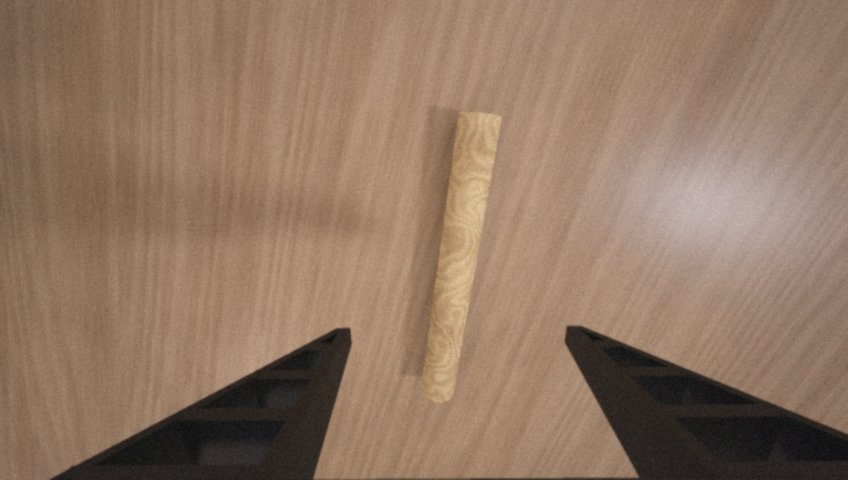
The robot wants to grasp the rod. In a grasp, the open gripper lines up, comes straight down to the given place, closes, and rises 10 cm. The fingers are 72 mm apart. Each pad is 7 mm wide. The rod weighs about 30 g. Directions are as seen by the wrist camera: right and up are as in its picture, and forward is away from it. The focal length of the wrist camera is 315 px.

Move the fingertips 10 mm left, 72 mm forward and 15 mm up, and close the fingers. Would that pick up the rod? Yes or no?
Yes

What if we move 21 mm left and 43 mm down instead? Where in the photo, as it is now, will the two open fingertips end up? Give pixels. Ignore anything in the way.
(289, 462) and (502, 460)

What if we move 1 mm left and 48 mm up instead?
(348, 192) and (562, 189)

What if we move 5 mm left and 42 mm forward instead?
(360, 308) and (514, 307)

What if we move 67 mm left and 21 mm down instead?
(152, 398) and (365, 396)

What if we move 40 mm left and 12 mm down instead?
(234, 371) and (447, 369)

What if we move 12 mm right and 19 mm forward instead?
(391, 321) and (573, 319)

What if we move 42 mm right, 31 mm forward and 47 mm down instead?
(463, 422) and (630, 421)
